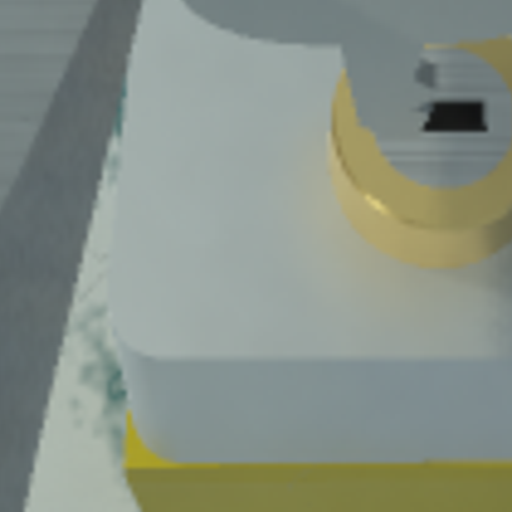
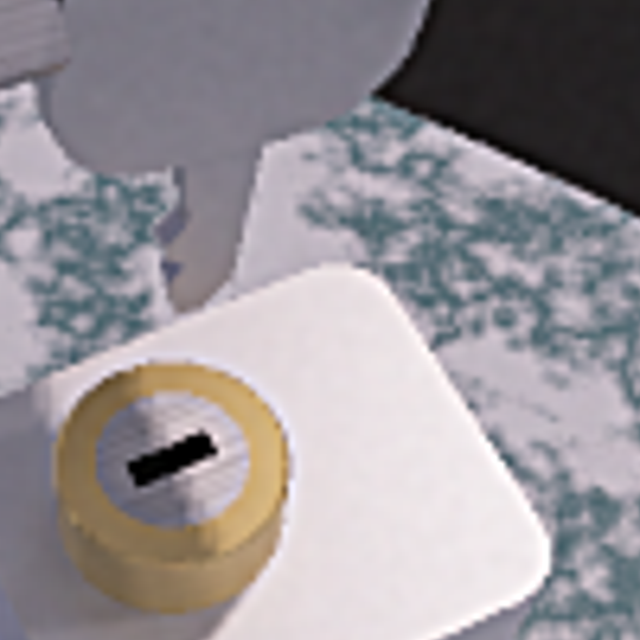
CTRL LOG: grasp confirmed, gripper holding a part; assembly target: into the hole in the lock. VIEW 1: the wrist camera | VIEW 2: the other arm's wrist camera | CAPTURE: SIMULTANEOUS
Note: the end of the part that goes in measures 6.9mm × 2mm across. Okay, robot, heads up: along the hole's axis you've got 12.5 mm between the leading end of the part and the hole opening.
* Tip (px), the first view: x=405, y=127
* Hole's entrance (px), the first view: x=443, y=115
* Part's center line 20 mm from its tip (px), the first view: x=384, y=19
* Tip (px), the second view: x=183, y=302
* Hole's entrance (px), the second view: x=171, y=459
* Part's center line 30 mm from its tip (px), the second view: x=237, y=31
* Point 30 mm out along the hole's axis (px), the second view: x=176, y=249
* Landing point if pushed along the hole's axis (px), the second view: x=181, y=384
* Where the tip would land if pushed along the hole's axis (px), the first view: x=399, y=186

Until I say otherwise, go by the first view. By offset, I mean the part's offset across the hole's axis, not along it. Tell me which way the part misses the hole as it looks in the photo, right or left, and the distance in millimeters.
Left, 3.1 millimeters

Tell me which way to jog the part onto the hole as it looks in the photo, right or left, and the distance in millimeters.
Right, 3.1 millimeters

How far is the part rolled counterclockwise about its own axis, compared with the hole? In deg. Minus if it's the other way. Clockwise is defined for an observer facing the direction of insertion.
-2

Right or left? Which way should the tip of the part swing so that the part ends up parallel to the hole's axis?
Left

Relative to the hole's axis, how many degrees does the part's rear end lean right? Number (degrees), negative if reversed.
-7

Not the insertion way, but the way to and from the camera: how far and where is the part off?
6.8 mm too close to the camera

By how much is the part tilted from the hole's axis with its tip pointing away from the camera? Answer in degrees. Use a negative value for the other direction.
2

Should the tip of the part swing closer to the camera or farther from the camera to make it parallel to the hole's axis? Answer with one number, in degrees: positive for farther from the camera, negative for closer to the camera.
-2

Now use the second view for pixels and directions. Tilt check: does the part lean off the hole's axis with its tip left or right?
Left
